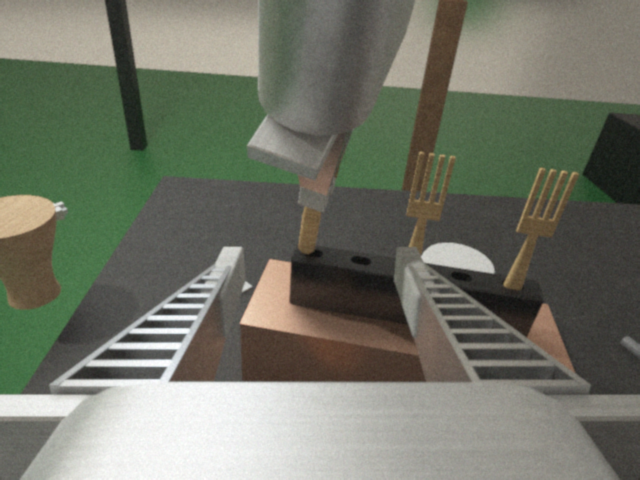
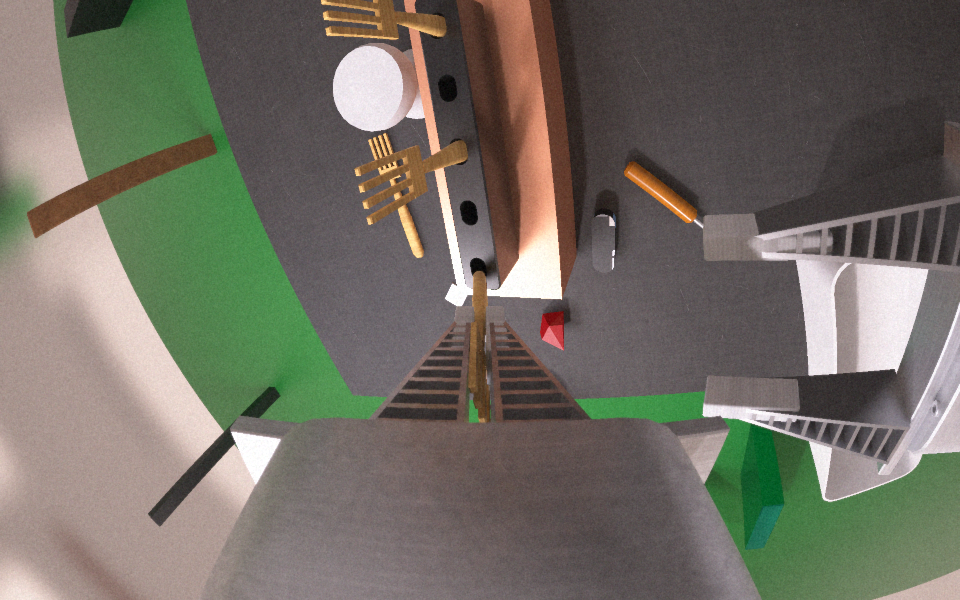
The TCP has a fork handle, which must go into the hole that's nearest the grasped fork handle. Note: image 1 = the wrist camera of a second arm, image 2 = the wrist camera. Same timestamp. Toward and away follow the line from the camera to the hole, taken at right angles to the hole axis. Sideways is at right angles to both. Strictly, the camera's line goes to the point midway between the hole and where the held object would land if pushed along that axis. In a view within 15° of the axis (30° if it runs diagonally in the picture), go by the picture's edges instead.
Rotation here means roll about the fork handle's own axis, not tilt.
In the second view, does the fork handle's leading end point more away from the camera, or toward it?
Away
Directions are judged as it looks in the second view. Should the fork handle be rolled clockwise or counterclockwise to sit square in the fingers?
Clockwise
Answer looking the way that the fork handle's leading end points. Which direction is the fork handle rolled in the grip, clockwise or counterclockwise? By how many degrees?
Counterclockwise, 13 degrees
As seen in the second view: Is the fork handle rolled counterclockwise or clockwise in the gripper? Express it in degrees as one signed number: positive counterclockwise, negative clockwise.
+13
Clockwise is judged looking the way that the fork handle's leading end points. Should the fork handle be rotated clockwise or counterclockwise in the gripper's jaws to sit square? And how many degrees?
Clockwise, 13 degrees
